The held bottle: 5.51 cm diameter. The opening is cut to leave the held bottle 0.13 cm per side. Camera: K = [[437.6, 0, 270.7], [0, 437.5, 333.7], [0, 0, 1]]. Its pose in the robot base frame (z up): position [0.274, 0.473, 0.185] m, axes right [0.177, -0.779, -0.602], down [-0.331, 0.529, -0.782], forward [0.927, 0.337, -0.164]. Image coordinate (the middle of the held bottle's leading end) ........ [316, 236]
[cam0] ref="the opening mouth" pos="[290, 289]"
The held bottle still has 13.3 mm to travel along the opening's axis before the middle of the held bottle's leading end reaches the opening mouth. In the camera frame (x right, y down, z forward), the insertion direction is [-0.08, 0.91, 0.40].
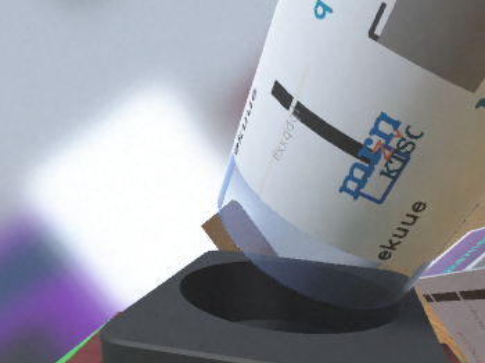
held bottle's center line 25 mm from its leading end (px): [363, 149]
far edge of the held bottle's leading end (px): [329, 195]
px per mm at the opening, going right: 3.8
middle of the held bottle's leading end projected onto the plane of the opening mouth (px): [310, 285]
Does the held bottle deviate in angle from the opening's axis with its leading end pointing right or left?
left
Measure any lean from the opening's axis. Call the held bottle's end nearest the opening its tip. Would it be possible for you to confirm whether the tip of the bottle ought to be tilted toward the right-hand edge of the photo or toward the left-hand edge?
It ought to be tilted toward the right-hand edge.
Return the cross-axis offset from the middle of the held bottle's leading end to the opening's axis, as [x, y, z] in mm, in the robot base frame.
[-6.3, 3.6, 2.9]
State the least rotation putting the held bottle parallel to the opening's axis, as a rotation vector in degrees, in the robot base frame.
[-20, 15, 12]
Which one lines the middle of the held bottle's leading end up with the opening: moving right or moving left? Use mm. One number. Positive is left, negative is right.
5.2
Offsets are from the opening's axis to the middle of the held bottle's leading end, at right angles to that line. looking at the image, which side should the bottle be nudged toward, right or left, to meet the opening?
left
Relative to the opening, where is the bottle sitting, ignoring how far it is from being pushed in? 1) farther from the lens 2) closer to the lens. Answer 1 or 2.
1
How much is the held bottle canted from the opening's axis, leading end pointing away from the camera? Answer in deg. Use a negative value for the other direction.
21
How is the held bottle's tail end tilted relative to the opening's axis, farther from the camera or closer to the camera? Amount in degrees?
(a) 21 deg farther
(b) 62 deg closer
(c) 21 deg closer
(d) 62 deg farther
c
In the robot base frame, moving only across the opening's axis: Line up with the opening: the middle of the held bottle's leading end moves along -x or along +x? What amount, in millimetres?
6.3 mm -x
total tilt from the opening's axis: 28 deg
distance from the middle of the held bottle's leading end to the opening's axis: 7.8 mm
